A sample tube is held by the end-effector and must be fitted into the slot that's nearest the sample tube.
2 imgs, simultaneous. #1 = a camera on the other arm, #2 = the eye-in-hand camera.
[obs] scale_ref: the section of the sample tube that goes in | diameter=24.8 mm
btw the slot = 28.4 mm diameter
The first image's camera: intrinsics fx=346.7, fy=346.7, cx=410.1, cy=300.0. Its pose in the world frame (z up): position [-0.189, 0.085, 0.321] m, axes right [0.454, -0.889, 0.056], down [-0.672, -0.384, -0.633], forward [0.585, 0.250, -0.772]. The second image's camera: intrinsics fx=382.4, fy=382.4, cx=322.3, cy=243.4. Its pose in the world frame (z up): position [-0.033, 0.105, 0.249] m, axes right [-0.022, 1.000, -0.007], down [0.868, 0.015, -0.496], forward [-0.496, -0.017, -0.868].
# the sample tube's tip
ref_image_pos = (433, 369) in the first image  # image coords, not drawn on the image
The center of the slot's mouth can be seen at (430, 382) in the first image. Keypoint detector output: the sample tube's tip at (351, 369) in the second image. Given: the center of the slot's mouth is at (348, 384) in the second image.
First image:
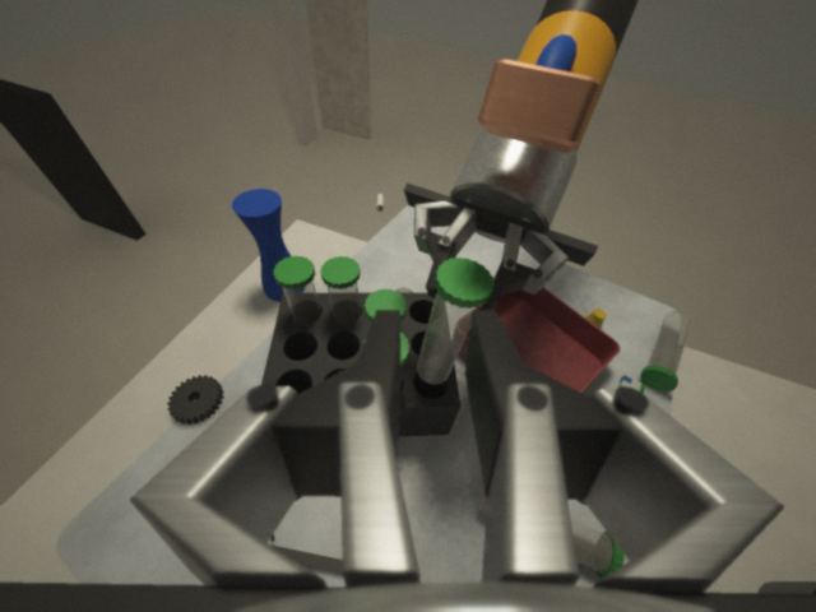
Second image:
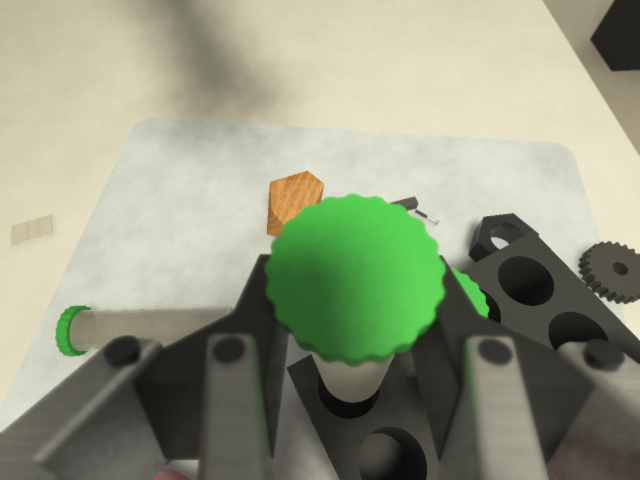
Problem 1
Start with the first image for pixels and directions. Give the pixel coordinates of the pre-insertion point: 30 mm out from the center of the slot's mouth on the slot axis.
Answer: (435, 363)
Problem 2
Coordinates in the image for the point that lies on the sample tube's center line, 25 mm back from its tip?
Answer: (439, 351)
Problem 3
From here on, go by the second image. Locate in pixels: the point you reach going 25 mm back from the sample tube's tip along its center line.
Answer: (352, 356)
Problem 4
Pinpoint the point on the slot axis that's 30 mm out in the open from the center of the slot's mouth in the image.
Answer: (352, 371)
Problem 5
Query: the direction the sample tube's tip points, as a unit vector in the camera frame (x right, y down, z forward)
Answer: [0.06, 0.47, 0.88]
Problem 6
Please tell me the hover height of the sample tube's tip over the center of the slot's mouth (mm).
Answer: 24.3
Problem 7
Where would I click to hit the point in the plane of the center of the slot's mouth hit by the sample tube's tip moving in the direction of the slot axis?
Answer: (348, 380)
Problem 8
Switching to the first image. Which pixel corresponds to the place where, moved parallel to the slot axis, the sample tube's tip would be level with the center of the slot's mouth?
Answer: (429, 384)
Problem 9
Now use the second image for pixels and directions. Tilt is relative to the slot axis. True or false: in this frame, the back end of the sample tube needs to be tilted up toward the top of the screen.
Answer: True
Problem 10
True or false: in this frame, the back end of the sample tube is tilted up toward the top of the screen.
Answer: False
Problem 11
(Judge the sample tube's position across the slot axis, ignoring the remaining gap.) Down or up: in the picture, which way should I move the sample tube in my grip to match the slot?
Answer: down
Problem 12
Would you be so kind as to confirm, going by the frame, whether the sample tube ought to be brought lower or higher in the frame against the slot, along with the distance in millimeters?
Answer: Lower, 1.8 mm
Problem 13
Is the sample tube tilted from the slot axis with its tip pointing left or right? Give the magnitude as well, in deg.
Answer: 3.3° right
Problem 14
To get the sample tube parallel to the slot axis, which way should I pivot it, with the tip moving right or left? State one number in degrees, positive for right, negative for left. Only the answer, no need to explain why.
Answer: -3.3
